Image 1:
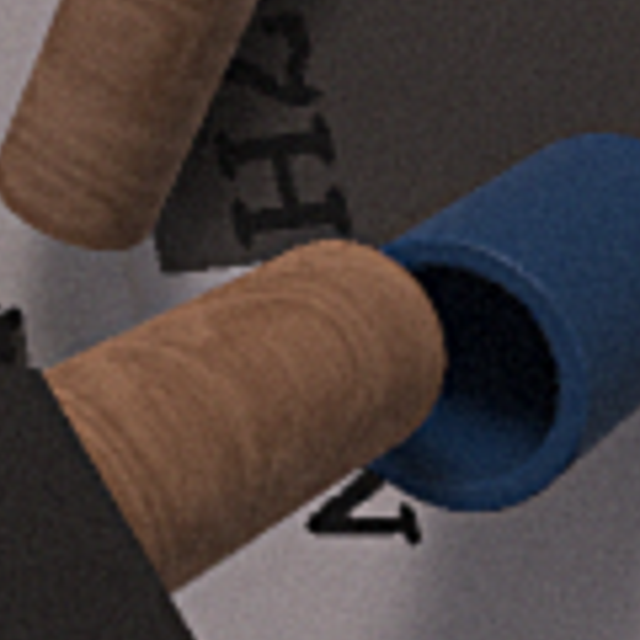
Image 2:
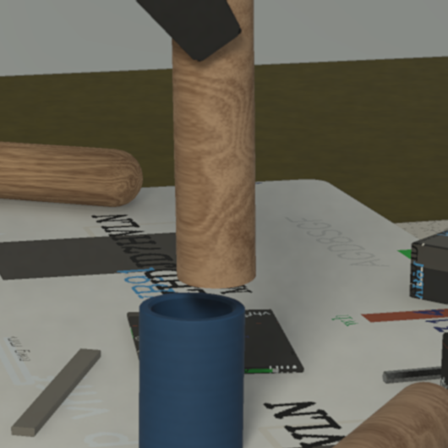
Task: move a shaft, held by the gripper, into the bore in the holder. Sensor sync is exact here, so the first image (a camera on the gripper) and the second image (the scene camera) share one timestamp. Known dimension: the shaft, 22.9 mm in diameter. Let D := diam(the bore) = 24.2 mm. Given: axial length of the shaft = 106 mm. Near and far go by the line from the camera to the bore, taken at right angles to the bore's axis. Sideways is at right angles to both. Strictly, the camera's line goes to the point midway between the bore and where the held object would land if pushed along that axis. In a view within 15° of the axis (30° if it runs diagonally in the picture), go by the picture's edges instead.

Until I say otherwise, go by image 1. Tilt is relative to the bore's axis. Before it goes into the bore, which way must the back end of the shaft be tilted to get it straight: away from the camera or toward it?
The back end must be tilted 4° away from the camera.
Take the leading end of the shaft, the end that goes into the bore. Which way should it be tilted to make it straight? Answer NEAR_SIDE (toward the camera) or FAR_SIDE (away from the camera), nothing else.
NEAR_SIDE
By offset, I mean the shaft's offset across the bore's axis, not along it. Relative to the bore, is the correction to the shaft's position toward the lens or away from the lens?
Toward the lens
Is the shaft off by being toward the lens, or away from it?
Away from the lens, 1.3 mm.
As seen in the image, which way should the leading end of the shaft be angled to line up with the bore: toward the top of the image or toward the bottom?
top
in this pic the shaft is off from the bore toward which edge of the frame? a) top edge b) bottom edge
a
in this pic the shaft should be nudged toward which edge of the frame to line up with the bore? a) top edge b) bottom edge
b
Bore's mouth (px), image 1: [447, 378]
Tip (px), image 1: [341, 347]
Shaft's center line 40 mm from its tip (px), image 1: [149, 458]
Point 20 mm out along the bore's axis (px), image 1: [362, 441]
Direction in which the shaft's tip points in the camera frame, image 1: [0.57, -0.28, 0.77]
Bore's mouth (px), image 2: [191, 306]
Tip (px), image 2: [216, 275]
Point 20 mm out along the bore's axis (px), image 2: [192, 240]
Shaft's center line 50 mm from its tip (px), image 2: [213, 107]
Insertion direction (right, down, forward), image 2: [0.01, 0.97, 0.24]
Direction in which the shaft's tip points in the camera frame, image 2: [0.04, 0.95, 0.30]
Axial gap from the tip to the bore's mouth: 11.1 mm
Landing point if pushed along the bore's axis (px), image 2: [215, 312]
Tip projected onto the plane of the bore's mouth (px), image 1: [389, 316]
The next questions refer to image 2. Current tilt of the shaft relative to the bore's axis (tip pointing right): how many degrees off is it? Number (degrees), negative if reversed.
2
